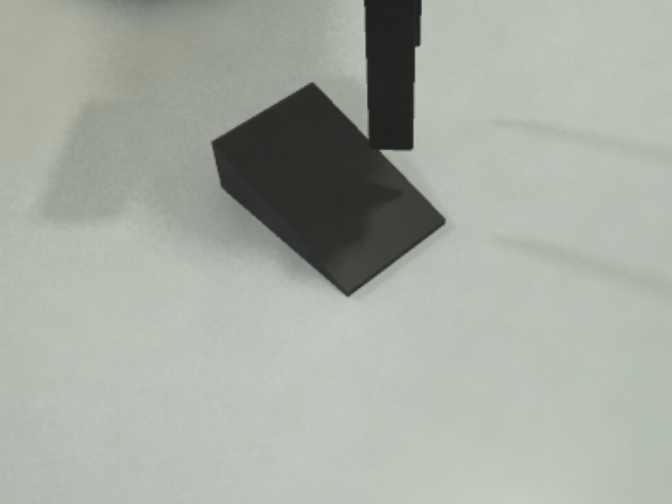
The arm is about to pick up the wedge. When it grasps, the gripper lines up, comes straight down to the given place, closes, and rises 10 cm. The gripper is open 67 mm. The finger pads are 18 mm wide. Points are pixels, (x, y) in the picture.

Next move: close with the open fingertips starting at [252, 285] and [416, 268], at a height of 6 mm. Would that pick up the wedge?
No
